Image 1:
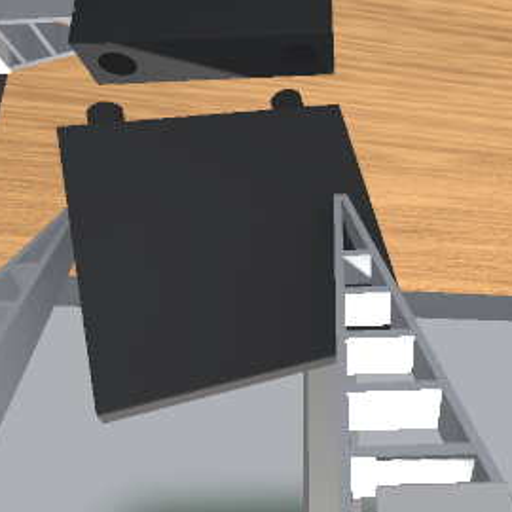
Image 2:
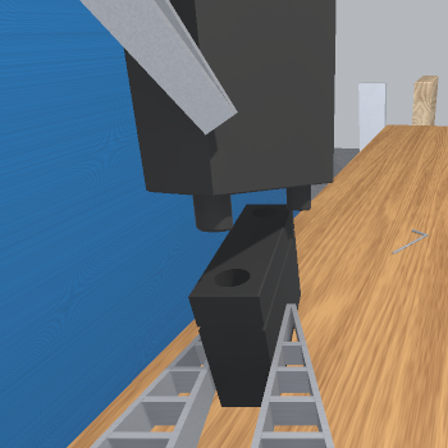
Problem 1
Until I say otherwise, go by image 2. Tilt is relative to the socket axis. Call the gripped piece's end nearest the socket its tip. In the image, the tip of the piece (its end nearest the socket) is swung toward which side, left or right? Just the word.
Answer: left
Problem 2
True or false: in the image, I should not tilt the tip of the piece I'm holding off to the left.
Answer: True
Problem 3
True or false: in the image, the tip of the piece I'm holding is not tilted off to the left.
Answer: False
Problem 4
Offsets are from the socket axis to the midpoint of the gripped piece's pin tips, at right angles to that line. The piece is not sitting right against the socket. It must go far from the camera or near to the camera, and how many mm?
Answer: Far from the camera, by 4.4 mm.
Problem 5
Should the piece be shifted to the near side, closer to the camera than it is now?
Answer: No
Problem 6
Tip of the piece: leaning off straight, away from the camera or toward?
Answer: Toward
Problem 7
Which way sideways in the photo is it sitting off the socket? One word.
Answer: right
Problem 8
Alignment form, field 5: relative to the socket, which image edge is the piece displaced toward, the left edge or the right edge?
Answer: Right edge
